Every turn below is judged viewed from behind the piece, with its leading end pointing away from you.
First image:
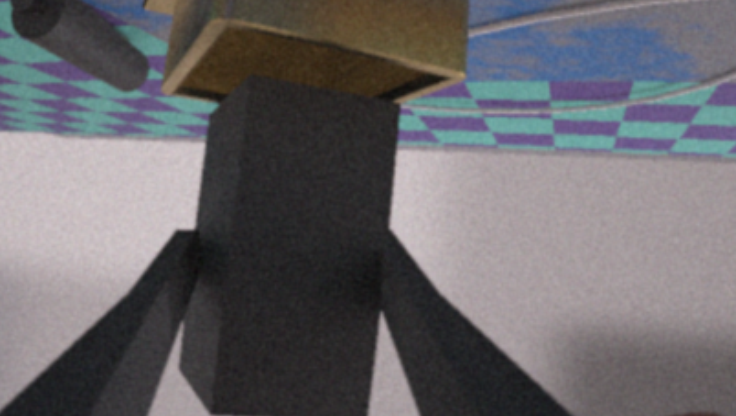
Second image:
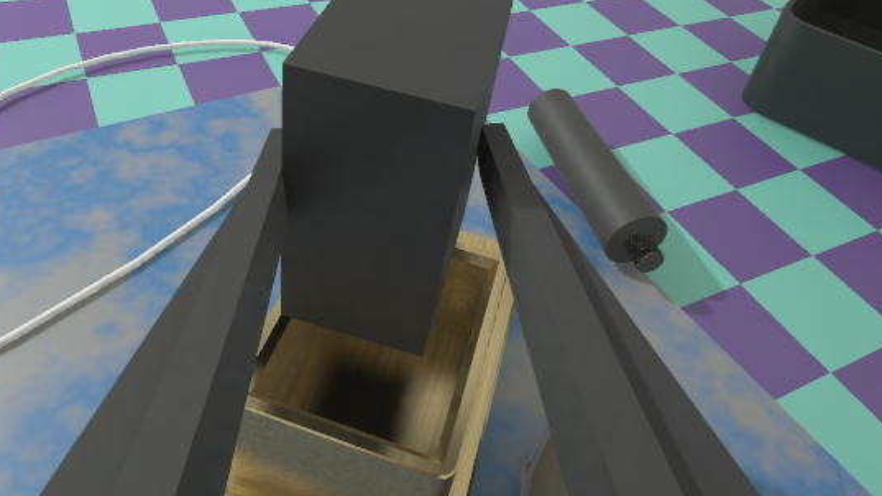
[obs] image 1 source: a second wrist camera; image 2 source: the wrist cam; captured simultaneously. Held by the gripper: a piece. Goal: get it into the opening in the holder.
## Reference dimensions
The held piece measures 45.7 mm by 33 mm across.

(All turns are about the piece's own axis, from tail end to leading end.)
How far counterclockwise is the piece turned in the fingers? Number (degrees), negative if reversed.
-16.8

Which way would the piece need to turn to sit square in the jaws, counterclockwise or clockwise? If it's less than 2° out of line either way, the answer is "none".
counterclockwise
